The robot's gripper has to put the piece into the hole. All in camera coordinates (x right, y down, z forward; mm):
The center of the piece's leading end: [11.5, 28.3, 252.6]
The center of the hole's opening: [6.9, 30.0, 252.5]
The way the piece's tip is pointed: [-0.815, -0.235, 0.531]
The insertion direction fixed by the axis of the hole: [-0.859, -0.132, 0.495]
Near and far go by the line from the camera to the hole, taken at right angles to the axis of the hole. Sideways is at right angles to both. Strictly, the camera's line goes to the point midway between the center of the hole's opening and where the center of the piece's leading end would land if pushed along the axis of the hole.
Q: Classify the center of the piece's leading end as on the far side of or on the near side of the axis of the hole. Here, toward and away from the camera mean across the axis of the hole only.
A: far side
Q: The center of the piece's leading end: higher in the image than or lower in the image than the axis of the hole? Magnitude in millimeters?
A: 2.7 mm higher
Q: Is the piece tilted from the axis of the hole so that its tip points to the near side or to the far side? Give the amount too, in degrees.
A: 2° to the far side
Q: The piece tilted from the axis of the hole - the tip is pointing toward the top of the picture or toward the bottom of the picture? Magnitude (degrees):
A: 6° up
